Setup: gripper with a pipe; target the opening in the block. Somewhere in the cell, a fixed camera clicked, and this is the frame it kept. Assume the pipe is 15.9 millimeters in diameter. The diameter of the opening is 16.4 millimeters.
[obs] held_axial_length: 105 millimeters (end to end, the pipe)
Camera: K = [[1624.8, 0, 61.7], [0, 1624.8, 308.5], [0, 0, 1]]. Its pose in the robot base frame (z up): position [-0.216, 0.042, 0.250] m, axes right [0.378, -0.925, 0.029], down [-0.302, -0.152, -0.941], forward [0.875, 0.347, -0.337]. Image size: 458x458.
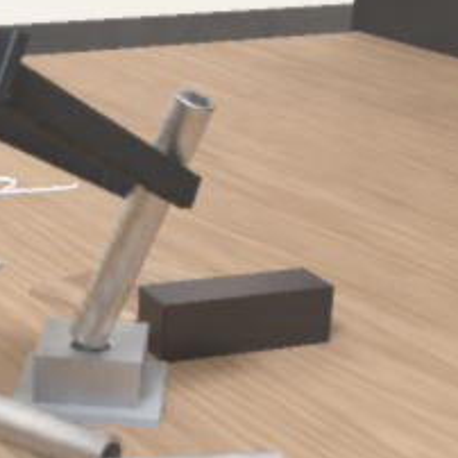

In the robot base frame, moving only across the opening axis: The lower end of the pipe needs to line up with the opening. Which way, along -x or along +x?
+x
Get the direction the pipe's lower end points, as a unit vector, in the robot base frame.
[0.01, 0.37, -0.93]
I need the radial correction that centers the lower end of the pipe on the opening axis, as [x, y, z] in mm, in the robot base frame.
[4.6, 0.0, 0.0]
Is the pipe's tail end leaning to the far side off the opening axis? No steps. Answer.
no
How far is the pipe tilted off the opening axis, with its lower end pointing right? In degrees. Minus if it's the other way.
-20
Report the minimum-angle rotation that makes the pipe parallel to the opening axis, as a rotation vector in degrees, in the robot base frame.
[-21, 1, 0]
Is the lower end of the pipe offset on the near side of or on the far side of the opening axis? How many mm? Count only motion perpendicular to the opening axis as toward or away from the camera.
Can't tell exactly from this view: somewhere between 14.0 mm to the near side and 3.0 mm to the near side. I'd look again from closer, or from another side.
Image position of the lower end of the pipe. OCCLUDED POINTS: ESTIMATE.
(87, 335)
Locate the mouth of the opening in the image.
(91, 344)
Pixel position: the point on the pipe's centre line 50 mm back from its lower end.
(136, 227)
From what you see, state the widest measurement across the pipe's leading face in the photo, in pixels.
41 px
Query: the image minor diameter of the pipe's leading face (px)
19 px
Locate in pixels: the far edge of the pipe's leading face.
(88, 326)
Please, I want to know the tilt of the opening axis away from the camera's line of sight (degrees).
69°
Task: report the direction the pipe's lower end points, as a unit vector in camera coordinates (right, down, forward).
[-0.36, 0.82, 0.45]
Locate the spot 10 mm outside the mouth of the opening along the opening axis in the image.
(92, 320)
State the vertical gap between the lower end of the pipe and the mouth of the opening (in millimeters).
5.2 mm
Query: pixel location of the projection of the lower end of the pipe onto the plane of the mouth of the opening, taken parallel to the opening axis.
(86, 348)
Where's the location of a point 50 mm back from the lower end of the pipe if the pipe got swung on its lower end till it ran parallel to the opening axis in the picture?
(91, 212)
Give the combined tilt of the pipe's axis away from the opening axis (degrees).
21°
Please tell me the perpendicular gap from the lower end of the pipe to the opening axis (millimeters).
4.6 mm
